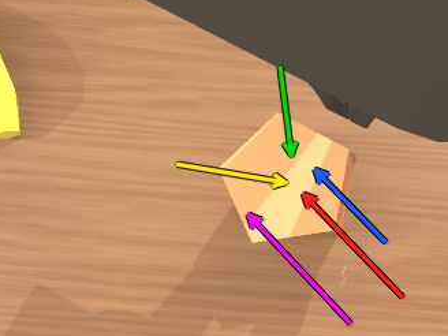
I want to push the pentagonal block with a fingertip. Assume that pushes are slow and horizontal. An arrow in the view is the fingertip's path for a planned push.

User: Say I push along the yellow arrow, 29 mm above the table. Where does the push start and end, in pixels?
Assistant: From (177, 164) to (285, 182)

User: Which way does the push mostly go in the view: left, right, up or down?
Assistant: right

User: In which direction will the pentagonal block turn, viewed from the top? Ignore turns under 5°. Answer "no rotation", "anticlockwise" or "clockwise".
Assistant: no rotation
